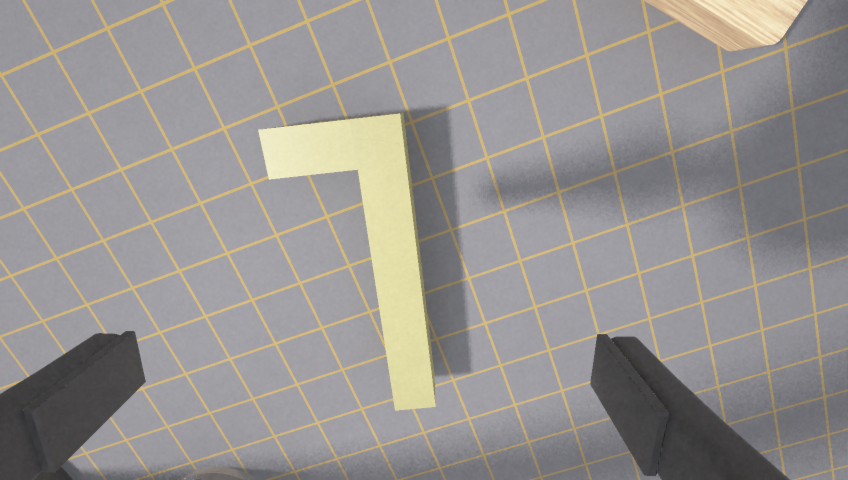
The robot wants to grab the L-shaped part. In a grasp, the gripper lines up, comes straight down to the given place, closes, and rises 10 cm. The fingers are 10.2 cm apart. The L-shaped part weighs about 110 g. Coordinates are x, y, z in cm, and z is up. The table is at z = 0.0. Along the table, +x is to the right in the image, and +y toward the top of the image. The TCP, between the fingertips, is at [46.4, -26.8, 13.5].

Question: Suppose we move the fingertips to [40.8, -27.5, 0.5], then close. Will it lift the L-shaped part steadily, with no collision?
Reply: No
